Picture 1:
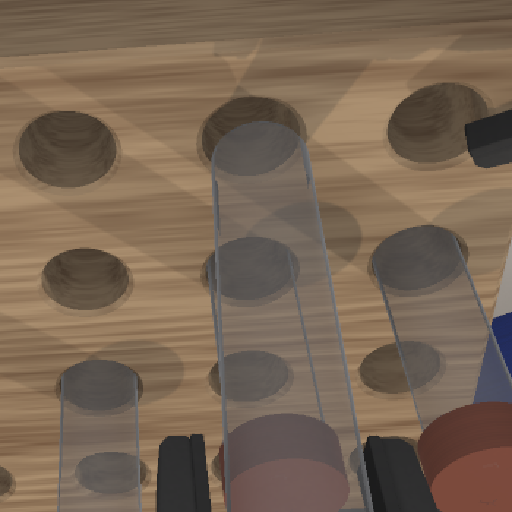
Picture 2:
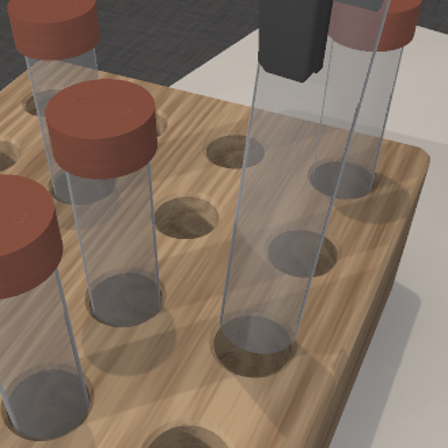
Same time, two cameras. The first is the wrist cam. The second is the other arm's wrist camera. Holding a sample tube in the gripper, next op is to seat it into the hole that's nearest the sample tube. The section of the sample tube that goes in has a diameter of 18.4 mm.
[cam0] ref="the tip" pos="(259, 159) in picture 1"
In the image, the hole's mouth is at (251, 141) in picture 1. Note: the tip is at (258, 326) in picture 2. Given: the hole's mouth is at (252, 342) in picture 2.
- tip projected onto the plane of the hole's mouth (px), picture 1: (255, 136)
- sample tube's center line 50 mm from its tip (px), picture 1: (280, 348)
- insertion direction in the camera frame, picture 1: [-0.01, -0.65, 0.76]
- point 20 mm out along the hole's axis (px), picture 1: (264, 208)
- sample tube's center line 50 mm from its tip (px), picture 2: (296, 144)
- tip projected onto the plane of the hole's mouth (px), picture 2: (256, 345)

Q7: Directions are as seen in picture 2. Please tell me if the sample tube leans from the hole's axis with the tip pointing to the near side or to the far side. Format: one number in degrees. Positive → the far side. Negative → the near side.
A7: -2.0

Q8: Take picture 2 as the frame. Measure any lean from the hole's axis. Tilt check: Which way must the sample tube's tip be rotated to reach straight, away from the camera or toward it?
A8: The tip must be rotated 2.0° away from the camera.
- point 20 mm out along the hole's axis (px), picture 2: (257, 286)
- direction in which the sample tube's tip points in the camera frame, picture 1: [0.06, -0.60, 0.80]

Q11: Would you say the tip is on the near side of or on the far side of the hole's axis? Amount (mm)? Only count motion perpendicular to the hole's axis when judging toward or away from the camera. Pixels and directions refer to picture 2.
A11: near side, 1 mm

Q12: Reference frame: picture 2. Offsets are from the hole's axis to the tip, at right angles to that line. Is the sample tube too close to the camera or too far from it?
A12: Too close

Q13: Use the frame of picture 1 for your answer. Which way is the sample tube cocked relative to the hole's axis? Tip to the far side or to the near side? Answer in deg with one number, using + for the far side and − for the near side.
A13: 4.3

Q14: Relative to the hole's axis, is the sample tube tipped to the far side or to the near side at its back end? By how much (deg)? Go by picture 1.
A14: near side, 4.3°

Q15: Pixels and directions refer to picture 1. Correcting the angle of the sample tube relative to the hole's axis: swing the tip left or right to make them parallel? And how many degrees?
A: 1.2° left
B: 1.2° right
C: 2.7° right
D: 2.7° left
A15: D
